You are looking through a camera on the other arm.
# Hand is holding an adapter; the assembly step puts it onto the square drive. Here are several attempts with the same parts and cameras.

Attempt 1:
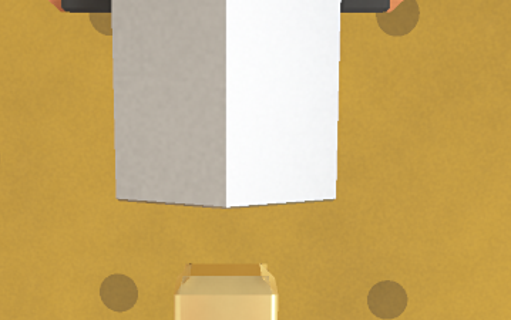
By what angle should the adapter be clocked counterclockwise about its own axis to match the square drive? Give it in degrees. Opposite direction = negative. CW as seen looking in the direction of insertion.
0.0

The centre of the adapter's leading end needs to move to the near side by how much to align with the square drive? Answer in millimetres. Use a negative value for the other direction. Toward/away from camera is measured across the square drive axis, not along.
0.0

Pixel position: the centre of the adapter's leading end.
(225, 193)

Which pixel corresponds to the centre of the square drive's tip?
(225, 269)

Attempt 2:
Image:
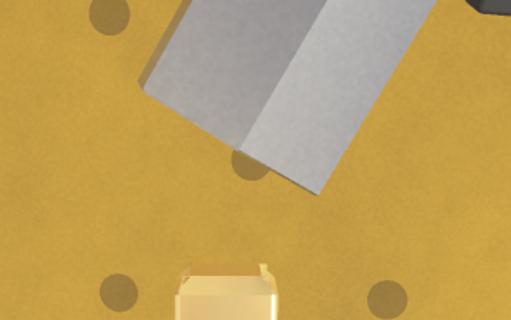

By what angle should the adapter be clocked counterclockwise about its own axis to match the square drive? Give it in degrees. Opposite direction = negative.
-6.4

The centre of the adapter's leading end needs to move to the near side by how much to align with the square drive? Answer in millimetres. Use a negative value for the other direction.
12.1

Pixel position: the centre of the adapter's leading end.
(224, 138)

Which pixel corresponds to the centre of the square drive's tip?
(225, 269)

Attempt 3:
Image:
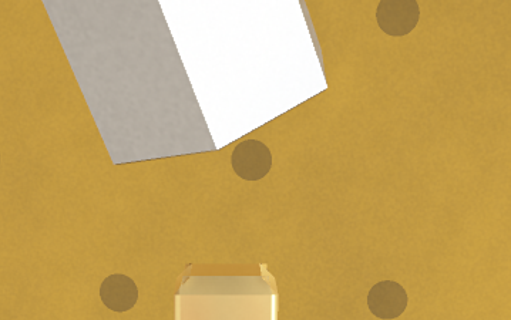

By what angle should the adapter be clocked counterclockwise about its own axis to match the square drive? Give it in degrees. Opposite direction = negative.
3.7

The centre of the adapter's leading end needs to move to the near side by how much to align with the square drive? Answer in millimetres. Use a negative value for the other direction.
-3.9

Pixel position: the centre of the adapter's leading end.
(220, 107)

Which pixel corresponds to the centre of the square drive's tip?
(225, 269)

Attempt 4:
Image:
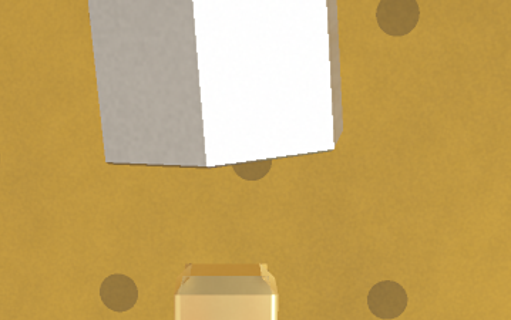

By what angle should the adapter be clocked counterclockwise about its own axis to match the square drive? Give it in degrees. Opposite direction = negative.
9.0

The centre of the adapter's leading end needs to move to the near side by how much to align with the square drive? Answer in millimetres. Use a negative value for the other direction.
-6.9

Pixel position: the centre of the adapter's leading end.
(228, 148)

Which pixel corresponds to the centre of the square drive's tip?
(225, 269)

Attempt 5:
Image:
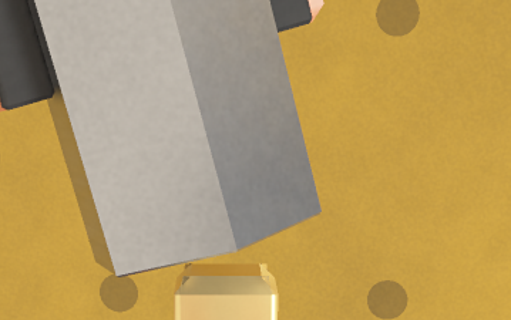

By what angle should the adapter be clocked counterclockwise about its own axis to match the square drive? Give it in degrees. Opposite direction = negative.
-14.9

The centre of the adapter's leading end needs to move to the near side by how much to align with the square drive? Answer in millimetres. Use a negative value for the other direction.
-2.0

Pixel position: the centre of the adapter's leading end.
(205, 239)

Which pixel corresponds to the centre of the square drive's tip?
(225, 269)

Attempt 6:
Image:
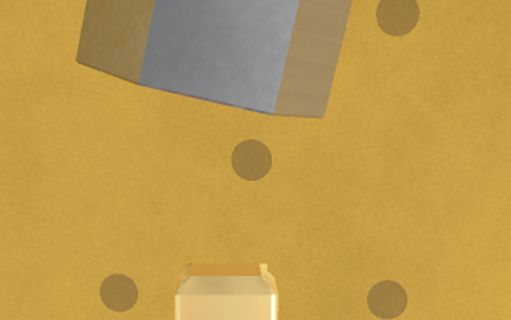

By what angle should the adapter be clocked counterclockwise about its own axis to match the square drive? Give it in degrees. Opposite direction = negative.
26.6

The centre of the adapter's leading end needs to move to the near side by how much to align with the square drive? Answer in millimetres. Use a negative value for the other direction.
-4.3

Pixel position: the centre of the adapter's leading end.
(200, 91)

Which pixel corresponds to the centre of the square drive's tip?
(225, 269)

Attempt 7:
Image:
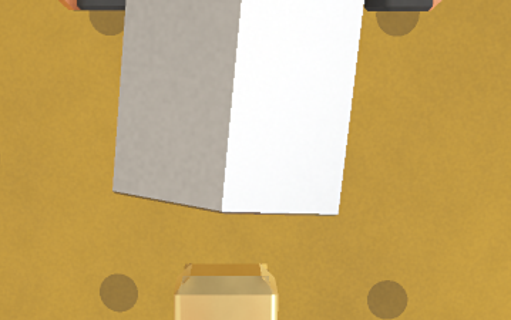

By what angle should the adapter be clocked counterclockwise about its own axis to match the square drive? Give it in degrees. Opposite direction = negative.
2.8

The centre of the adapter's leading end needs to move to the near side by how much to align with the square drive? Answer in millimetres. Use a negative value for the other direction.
-5.0

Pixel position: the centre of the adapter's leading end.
(227, 196)

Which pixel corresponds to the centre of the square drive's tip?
(225, 269)
